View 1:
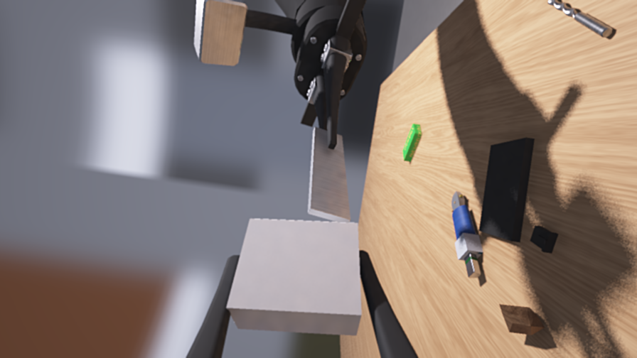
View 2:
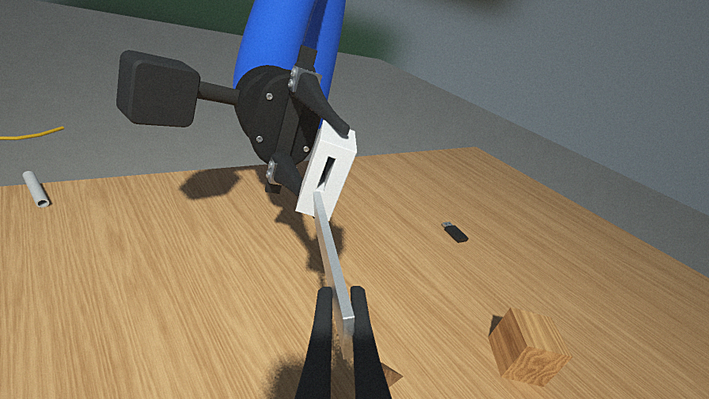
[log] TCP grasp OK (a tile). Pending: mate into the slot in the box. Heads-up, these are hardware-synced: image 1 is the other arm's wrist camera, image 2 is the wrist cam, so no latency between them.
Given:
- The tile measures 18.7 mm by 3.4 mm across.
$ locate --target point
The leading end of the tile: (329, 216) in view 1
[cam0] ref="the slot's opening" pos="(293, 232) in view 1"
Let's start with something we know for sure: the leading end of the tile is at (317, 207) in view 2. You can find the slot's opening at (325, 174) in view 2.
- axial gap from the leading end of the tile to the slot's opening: 9.2 mm
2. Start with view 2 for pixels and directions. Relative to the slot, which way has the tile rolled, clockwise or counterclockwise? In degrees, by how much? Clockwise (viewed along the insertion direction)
20° counterclockwise
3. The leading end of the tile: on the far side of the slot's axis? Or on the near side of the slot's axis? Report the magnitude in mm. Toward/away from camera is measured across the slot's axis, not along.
14.5 mm to the far side
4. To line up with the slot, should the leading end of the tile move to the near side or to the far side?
near side
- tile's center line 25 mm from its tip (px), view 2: (324, 236)
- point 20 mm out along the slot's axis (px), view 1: (298, 195)
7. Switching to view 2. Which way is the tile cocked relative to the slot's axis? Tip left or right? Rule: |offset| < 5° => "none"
left
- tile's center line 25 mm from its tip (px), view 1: (328, 183)
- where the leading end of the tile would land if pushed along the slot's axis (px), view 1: (328, 234)
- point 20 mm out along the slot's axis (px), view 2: (324, 192)
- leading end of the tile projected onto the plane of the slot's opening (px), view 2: (318, 199)
